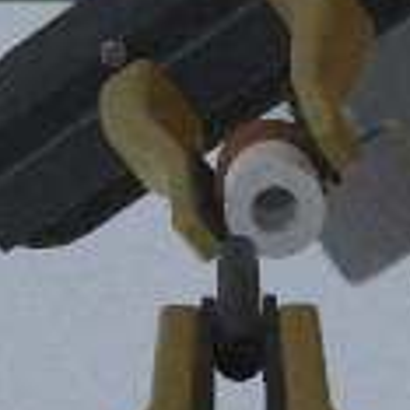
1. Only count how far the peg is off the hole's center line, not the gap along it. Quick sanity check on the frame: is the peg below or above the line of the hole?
Below
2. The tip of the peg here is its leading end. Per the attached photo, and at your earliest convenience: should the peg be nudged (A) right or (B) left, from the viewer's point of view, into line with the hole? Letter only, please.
A
